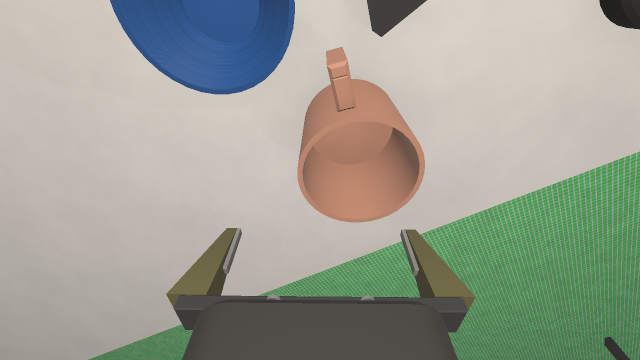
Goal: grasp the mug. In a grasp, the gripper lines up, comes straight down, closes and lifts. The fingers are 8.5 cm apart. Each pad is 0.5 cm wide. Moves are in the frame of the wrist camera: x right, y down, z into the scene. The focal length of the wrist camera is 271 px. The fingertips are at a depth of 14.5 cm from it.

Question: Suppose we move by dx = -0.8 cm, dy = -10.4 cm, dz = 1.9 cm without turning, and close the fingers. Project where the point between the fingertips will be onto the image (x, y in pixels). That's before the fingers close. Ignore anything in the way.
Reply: (307, 53)

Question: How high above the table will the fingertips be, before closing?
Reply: 5.3 cm

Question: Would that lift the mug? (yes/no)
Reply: no

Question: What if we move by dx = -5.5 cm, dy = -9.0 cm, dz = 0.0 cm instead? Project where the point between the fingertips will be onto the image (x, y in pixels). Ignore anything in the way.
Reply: (218, 63)

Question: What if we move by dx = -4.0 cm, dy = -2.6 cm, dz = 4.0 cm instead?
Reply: (261, 181)
